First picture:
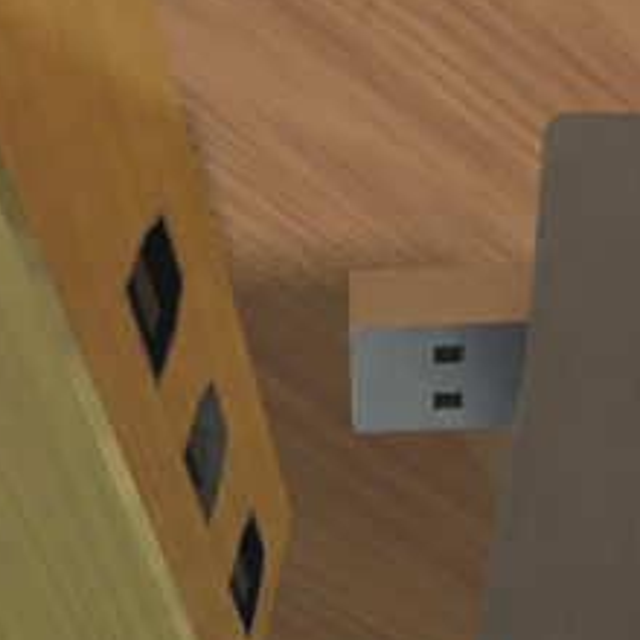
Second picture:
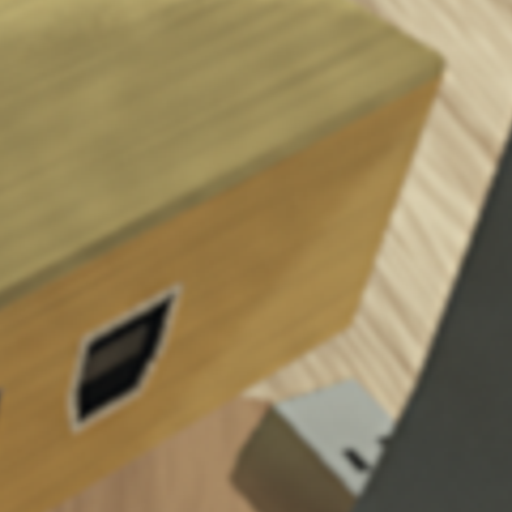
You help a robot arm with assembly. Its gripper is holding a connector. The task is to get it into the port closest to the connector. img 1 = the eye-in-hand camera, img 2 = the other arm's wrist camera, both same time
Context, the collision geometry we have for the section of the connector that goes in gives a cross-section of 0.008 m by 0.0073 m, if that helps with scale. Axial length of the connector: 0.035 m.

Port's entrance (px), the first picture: [157, 291]
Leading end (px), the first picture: [350, 342]
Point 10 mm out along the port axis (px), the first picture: [311, 294]
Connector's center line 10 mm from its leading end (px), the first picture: [514, 337]
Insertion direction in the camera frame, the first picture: [-0.99, -0.02, 0.12]
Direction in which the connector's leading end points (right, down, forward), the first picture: [-1.00, 0.03, -0.07]
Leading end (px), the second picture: [282, 429]
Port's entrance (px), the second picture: [119, 362]
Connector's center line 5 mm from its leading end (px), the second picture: [334, 486]
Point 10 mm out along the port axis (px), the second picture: [232, 445]
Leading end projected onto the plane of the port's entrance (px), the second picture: [129, 318]
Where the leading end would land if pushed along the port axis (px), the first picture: [142, 337]

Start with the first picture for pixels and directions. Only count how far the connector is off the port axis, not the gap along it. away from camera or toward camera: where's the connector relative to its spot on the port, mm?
toward camera, 2 mm

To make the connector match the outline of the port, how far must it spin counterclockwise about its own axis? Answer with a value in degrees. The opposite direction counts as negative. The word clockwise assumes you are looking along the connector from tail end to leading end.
+10

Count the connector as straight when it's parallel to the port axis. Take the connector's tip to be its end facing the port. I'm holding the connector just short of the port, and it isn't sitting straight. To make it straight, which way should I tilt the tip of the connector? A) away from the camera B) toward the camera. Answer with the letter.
A

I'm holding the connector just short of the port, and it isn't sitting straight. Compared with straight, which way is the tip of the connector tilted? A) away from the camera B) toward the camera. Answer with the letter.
B

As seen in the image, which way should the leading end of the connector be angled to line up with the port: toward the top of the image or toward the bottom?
top
